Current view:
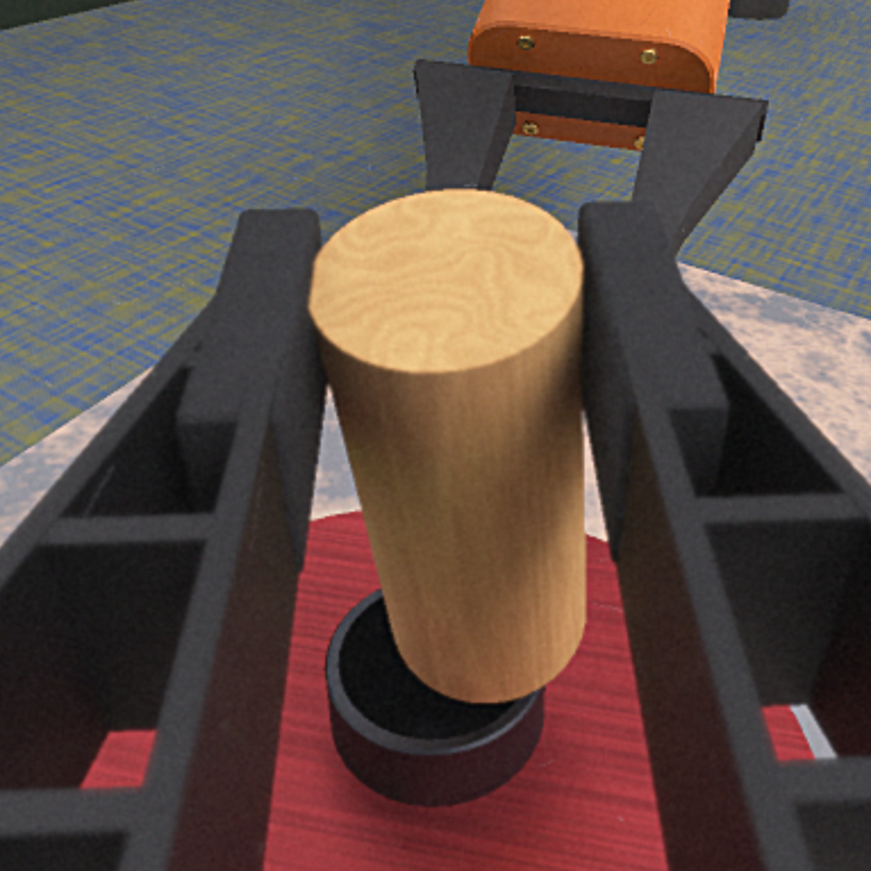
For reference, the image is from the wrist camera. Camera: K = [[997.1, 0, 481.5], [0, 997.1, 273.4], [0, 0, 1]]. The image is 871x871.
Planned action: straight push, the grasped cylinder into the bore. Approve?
No. Swing the grasped cylinder's rear end 4.3° to the right and 12.5° away from the viewer, pivoting on its tip. Shift the grasped cylinder 8 mm to the left and 1 mm toward the viewer. Then slide it straight in.
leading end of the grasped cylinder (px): (488, 607)
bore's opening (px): (435, 653)
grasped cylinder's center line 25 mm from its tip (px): (474, 500)
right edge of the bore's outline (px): (532, 650)
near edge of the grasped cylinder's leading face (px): (494, 702)
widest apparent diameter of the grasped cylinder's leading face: 194 px
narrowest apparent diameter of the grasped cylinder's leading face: 176 px
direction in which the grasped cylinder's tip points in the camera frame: [0.07, 0.75, 0.66]
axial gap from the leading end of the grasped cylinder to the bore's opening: 8 mm
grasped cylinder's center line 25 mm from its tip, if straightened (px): (487, 467)
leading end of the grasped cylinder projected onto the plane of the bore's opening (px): (488, 648)
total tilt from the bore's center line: 13.3°
